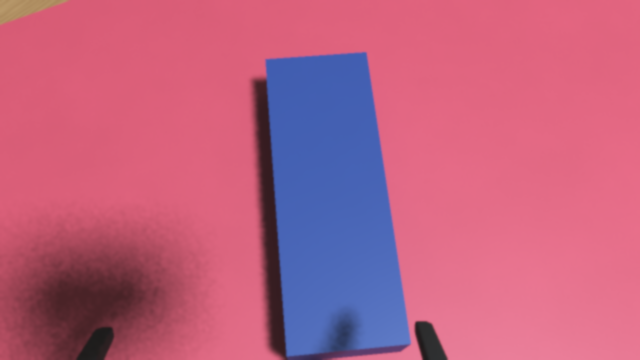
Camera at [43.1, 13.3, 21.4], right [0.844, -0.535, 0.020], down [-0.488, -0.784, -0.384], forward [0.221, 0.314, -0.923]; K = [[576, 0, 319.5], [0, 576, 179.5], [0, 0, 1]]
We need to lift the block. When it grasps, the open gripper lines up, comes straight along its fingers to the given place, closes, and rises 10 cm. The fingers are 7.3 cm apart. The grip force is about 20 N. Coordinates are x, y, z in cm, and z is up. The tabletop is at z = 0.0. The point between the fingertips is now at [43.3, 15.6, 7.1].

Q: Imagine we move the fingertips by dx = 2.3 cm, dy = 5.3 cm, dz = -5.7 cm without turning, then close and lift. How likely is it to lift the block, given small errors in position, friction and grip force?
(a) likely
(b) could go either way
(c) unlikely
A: c

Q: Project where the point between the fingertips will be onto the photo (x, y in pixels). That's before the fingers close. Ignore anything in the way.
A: [256, 195]

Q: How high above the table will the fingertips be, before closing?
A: 1.4 cm
